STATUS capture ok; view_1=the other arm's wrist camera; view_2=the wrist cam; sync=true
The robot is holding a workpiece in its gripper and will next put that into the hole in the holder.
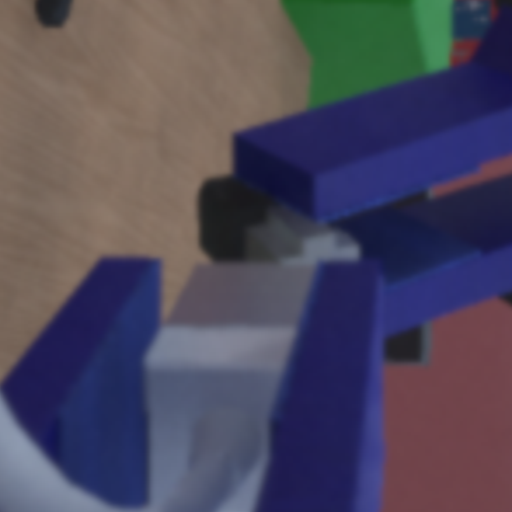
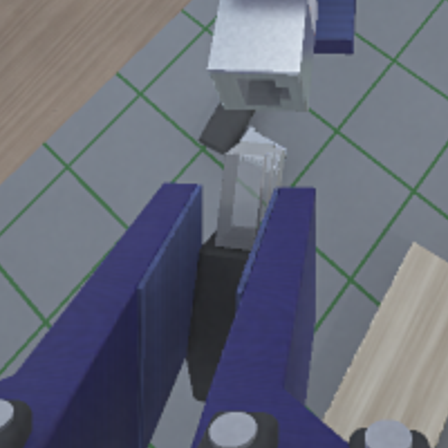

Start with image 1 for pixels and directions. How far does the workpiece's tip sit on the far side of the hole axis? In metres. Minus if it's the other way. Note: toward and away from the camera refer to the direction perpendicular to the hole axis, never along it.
-0.0024
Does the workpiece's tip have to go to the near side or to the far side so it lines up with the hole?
far side
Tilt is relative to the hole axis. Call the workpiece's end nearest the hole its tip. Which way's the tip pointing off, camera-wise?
Toward the camera.
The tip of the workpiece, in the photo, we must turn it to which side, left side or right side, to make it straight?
left
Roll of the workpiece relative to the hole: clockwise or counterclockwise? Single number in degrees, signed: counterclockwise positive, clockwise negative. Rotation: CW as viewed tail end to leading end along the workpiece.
0.0
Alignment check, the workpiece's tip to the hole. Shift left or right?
left
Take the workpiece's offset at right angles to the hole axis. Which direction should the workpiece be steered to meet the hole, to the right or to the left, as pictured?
It should be steered to the left.
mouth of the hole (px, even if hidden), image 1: (267, 328)
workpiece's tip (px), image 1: (321, 277)
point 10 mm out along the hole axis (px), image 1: (281, 291)
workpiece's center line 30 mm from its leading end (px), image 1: (249, 213)
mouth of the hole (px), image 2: (259, 92)
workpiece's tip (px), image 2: (251, 148)
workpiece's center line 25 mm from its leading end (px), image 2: (234, 302)
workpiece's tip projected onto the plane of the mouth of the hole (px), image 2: (260, 81)
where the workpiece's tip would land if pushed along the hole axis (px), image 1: (307, 322)
